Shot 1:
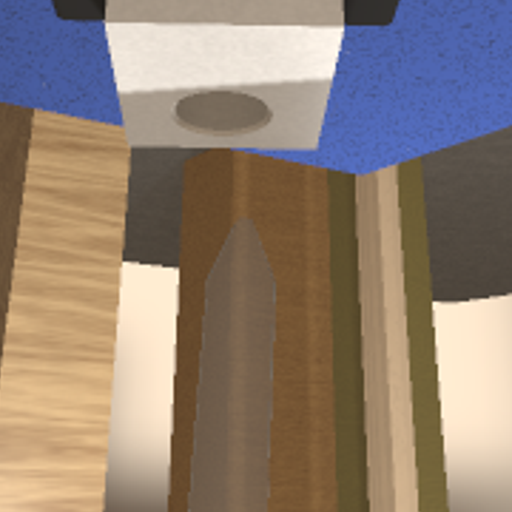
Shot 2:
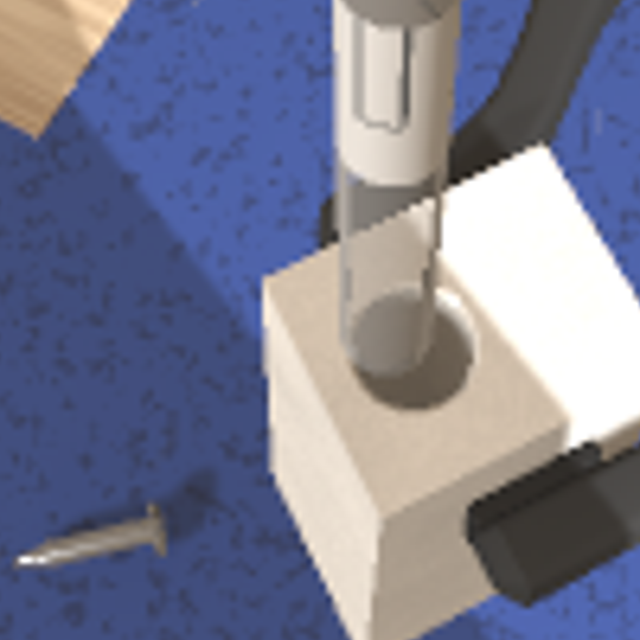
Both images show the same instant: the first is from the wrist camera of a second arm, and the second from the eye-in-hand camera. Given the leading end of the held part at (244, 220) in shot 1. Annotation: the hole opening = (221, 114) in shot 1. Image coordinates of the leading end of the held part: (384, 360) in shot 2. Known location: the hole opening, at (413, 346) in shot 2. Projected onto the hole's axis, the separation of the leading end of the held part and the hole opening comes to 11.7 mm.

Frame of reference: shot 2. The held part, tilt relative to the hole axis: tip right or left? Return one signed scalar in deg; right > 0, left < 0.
1

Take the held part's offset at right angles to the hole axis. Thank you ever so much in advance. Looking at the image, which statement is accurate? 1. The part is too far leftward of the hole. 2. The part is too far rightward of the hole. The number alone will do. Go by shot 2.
1

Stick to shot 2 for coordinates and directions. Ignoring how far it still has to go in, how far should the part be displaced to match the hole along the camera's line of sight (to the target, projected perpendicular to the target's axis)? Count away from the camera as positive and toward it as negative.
+5.4 mm

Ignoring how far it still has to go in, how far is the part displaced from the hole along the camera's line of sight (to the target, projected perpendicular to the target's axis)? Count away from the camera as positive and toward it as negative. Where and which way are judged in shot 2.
-5.4 mm

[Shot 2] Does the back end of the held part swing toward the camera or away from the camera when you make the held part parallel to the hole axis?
Toward
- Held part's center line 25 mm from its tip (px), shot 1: (231, 451)
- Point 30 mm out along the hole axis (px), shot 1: (216, 374)
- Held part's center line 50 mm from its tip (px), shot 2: (394, 94)
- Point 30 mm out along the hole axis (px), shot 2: (428, 230)
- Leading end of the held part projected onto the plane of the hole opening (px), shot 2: (381, 399)
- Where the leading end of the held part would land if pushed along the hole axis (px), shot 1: (245, 132)
